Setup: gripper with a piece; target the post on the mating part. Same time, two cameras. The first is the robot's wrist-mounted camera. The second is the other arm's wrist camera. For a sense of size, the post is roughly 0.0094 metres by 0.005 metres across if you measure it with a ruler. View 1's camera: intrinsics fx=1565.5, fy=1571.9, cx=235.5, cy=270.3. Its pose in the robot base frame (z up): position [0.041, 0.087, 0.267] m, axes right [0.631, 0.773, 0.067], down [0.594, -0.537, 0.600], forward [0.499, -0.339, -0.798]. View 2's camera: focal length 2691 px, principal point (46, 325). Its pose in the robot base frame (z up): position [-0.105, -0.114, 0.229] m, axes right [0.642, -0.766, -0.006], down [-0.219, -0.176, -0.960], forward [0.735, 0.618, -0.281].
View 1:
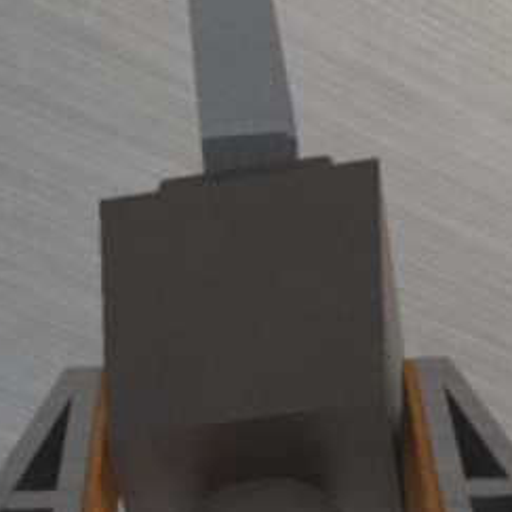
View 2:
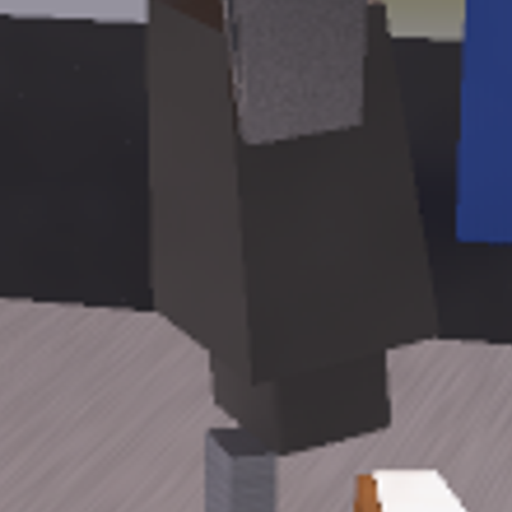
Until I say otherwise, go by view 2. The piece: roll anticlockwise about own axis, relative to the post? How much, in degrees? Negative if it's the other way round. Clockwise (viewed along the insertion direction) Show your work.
Across its leading end, its midline runs from (244, 430) to (357, 400)
Matched to the post, that would run from (241, 428) to (360, 403)
So it's rolled about 7° anticlockwise
Answer: +7
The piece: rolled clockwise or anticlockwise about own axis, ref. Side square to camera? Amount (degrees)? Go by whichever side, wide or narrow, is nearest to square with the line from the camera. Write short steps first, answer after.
Across its leading end, its midline runs from (244, 430) to (357, 400)
Square to the camera, that would run from (239, 421) to (363, 409)
So it's rolled about 23° anticlockwise
Answer: 23 deg anticlockwise
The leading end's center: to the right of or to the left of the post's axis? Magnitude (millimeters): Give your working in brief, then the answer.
Leading end at (301, 415), post at (240, 441)
Gap along the axis ≈ 2.3 mm
Pushed straight on, it lands at (300, 436)
Its miss has a component of 60.0 px to the right
Scale that way ≈ 9.56 px/mm
Offset = 60.0 / 9.56 = 6.3 mm
Answer: 6.3 mm right
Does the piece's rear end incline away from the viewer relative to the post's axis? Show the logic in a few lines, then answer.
If it were straight, the piece would be seen about 72° from end-on
It's seen about 66° from end-on
Its rear end leans 72 - 66 = 6° toward the viewer, so its leading end points away from the viewer
Answer: No
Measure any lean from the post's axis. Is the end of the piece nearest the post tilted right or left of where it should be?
right
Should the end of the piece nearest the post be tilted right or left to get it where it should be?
left
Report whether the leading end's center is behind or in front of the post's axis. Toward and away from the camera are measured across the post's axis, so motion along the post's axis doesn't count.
Behind
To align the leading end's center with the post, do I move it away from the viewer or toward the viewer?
Toward
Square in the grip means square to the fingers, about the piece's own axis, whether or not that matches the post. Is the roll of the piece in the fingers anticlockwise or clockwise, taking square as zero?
Anticlockwise
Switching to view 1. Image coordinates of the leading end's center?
(254, 224)
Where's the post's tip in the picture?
(250, 155)
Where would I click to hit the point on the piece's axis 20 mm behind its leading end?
(257, 330)
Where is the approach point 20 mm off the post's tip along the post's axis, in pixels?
(267, 279)
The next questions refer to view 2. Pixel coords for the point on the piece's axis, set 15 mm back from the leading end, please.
(288, 282)
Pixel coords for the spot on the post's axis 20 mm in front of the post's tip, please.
(243, 256)
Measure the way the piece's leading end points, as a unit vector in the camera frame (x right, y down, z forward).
[0.12, 0.93, 0.36]
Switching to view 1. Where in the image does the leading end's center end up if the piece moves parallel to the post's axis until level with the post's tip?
(252, 211)
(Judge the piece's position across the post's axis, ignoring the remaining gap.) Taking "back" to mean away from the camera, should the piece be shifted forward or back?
forward
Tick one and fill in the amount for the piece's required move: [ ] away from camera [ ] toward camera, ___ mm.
Toward camera, 6.6 mm
